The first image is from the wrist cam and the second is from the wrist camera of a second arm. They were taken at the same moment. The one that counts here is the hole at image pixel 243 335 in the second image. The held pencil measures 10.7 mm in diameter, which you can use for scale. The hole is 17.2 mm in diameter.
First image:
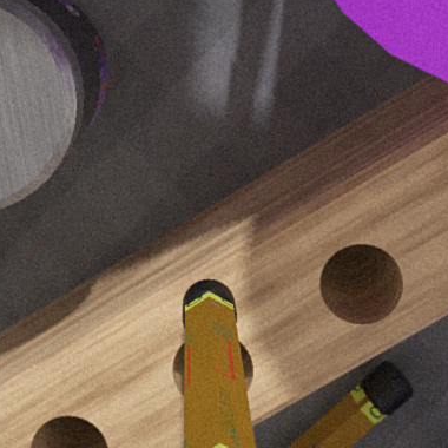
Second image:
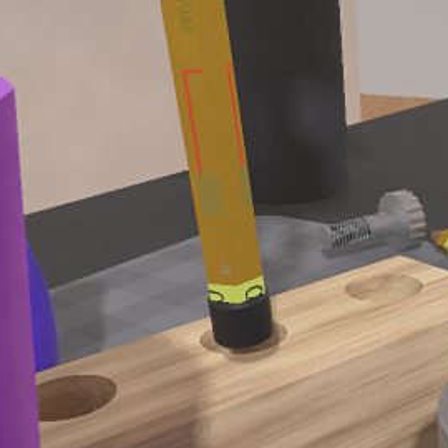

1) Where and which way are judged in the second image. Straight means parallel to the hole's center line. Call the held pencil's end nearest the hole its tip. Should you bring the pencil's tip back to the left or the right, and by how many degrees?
The left, 3°

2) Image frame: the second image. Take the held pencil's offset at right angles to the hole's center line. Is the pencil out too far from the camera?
No

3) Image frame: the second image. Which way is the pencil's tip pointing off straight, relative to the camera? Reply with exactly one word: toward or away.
away

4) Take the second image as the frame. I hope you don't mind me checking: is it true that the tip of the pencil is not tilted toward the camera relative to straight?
Yes
